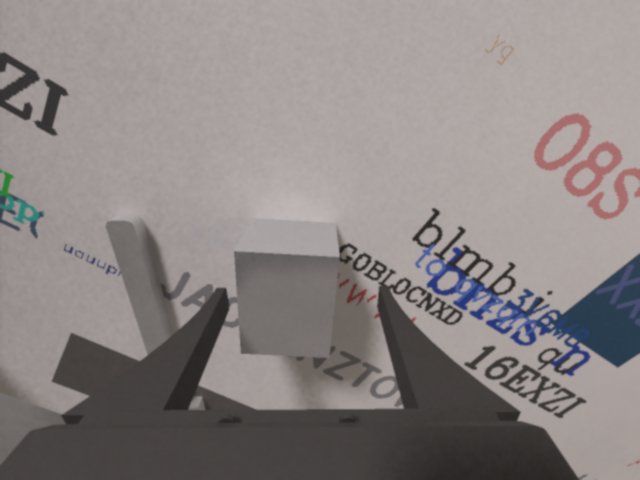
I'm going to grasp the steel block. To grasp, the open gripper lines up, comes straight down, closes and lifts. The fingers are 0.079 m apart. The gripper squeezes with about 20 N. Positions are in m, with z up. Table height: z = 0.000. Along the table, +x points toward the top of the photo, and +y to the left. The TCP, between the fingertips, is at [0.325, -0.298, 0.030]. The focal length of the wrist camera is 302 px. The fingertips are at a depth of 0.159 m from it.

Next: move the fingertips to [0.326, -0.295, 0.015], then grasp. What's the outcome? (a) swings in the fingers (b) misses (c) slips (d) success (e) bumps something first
d

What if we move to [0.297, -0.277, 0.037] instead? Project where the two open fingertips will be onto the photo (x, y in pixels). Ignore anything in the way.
[194, 347] and [337, 346]

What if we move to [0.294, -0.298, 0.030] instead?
[235, 342] and [373, 340]

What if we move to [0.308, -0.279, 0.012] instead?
[208, 302] and [338, 301]

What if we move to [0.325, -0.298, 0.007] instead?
[238, 274] and [371, 272]

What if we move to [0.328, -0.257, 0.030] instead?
[148, 292] and [299, 290]
